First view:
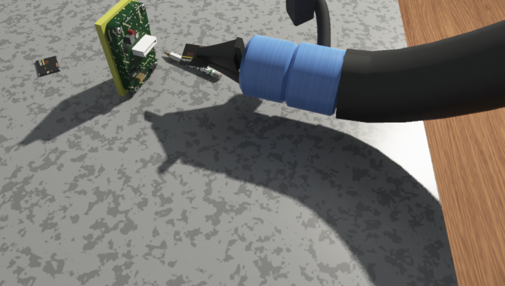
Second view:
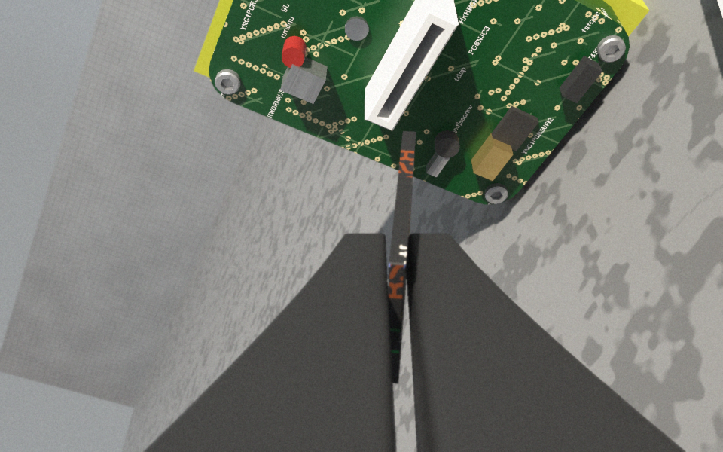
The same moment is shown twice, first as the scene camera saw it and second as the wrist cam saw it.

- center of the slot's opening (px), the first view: (150, 46)
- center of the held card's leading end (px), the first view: (182, 53)
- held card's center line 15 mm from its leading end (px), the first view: (195, 55)
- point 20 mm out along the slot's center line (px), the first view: (166, 50)
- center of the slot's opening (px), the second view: (409, 75)
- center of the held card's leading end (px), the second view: (406, 190)
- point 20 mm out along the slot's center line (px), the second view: (413, 126)
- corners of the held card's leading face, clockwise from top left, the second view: (402, 130), (416, 131), (409, 244), (397, 243)
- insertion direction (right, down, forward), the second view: [0.01, -0.66, 0.75]
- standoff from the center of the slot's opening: 40 mm
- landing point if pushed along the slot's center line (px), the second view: (400, 75)
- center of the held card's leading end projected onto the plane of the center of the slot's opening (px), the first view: (149, 46)

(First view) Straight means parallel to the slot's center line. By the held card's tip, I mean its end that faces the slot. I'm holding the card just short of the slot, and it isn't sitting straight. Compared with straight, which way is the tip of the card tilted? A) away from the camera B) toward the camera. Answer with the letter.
A

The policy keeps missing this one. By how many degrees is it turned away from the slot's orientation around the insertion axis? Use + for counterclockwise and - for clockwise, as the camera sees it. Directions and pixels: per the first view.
26°

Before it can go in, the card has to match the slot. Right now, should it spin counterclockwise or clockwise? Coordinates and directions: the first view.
clockwise

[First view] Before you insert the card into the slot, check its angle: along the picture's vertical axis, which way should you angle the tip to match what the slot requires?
Up

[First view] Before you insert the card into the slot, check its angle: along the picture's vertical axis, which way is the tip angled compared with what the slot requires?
Down

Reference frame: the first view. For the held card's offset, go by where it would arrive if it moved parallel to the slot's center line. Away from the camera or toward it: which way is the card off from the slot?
toward

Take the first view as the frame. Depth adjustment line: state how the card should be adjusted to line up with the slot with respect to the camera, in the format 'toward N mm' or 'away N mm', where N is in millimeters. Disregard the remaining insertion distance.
away 2 mm

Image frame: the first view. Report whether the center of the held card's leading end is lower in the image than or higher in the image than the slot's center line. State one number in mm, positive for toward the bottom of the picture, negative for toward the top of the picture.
-1
